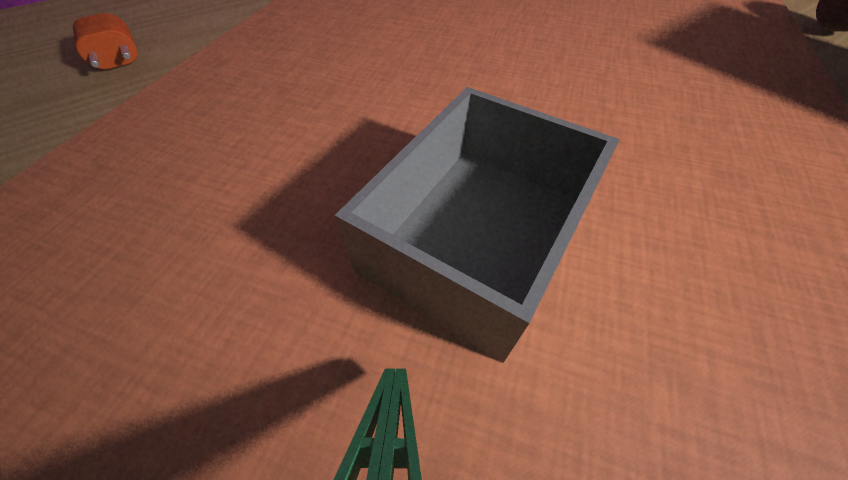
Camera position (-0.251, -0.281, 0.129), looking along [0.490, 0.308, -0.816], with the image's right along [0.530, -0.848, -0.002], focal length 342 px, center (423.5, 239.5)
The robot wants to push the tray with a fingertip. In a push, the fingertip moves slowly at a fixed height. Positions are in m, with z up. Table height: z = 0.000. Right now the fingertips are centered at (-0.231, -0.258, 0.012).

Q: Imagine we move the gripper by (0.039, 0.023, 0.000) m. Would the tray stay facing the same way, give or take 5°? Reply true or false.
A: false
